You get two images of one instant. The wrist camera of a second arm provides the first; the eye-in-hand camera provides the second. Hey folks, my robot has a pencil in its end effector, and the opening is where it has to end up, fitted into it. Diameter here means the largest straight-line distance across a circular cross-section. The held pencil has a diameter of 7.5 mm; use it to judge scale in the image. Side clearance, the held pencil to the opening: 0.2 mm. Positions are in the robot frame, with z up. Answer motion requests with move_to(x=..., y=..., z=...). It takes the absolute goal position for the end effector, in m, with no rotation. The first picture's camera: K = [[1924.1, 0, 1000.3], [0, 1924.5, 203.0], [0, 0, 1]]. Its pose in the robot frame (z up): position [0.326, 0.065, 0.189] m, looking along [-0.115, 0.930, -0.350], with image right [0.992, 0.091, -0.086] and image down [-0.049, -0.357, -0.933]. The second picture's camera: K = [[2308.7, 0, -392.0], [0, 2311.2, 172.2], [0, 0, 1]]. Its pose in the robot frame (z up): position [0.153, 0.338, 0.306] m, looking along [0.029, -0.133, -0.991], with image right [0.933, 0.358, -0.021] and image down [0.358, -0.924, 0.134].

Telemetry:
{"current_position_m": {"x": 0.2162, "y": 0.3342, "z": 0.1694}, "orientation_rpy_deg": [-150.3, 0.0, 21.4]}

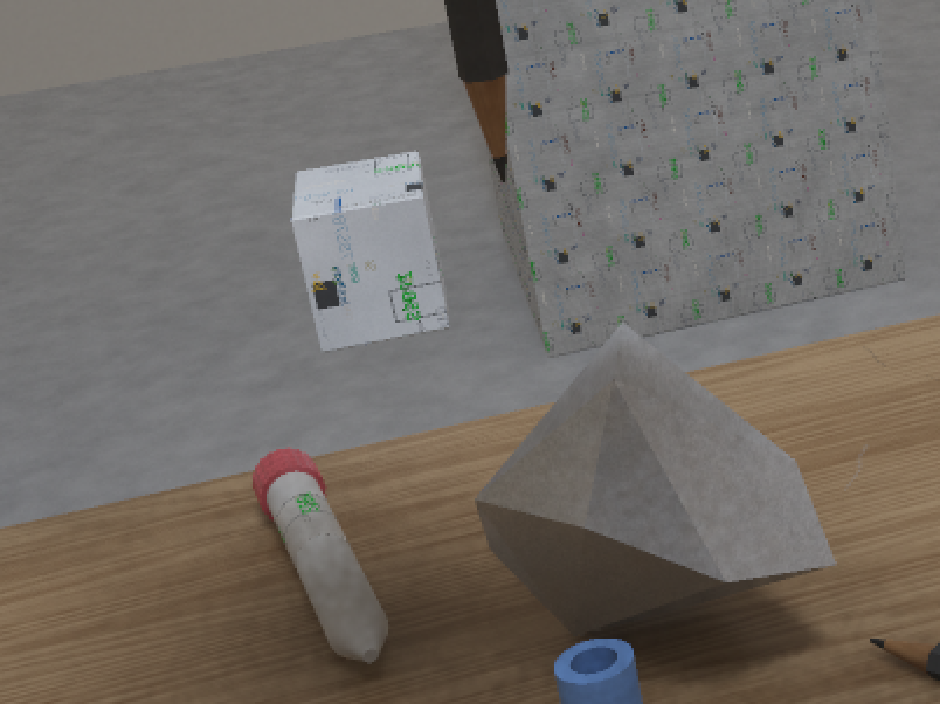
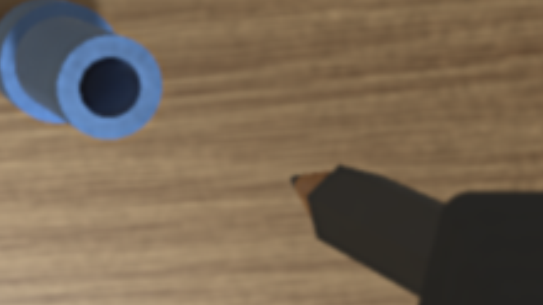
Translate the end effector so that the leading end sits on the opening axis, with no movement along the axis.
move_to(x=0.2161, y=0.3341, z=0.1694)
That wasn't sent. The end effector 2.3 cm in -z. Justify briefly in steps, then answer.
Now at {"x": 0.2162, "y": 0.3342, "z": 0.1694}
Move by {"x": 0.0000, "y": 0.0000, "z": -0.0230}
x: 0.2162 + 0.0000 = 0.2162
y: 0.3342 + 0.0000 = 0.3342
z: 0.1694 - 0.0230 = 0.1464
Answer: move_to(x=0.2162, y=0.3342, z=0.1464)
